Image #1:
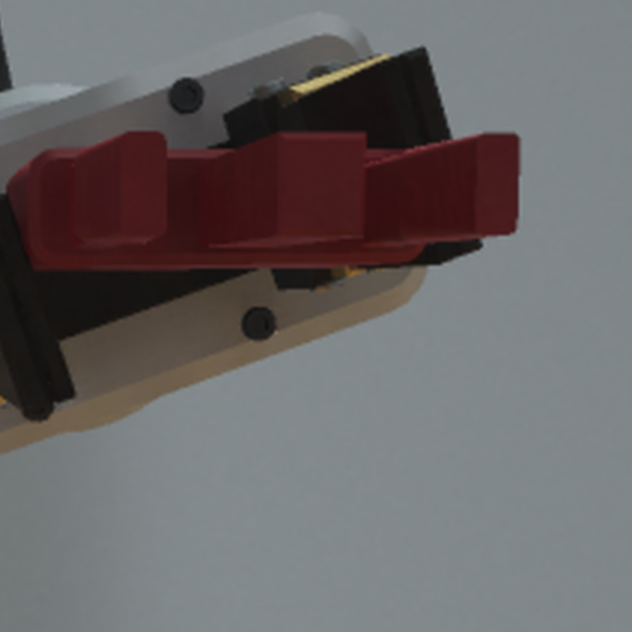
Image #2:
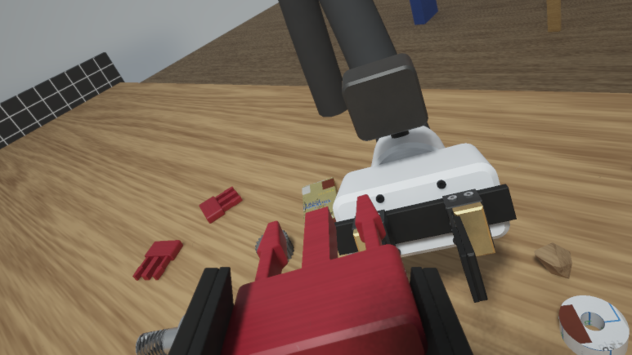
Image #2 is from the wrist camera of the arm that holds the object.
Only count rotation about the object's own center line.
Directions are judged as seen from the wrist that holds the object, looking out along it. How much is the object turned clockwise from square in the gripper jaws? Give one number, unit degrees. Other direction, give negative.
-18.7
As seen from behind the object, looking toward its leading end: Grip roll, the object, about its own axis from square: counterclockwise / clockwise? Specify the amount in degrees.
Counterclockwise, 18.7°
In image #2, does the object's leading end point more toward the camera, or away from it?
Away
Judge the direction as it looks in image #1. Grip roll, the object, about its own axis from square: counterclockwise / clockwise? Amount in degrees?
Clockwise, 18.7°
